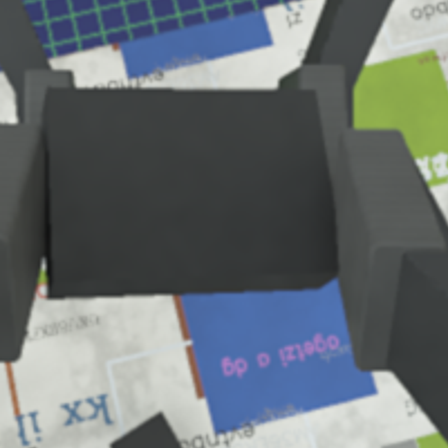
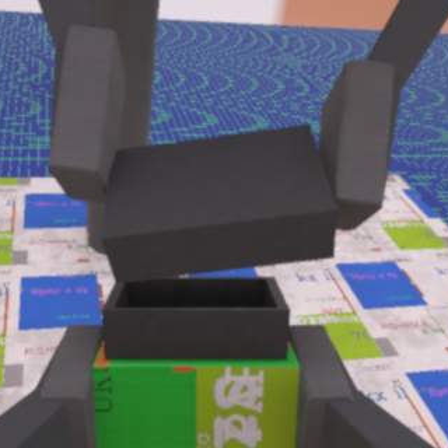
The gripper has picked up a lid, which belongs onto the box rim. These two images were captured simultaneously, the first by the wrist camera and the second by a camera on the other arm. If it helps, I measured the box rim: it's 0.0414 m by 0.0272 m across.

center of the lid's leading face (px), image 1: [177, 203]
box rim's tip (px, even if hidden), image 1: [196, 202]
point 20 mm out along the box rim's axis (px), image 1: [210, 224]
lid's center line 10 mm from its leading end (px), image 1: [190, 183]
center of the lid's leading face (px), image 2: [219, 224]
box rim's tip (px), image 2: [196, 291]
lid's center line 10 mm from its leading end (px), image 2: [214, 187]
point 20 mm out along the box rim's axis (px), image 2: [196, 208]
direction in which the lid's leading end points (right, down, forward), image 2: [0.13, 0.67, 0.73]
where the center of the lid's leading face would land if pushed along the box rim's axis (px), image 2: [218, 295]
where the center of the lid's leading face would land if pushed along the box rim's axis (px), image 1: [169, 186]
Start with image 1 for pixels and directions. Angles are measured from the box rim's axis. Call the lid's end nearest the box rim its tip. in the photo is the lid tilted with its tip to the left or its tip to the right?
left
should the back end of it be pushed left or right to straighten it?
left
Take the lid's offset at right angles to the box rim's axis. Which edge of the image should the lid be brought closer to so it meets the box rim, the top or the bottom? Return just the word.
bottom
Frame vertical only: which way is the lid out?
Toward the top
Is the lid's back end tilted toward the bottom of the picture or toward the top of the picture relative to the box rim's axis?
up
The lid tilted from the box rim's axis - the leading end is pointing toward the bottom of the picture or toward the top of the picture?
down
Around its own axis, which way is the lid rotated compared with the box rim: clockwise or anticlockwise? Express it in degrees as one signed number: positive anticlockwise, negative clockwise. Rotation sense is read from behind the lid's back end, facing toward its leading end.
0.0
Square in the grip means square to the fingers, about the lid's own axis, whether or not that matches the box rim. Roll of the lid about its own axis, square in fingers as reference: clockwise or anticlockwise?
anticlockwise
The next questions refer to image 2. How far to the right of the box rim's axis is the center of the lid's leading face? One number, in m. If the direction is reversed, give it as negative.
+0.0053
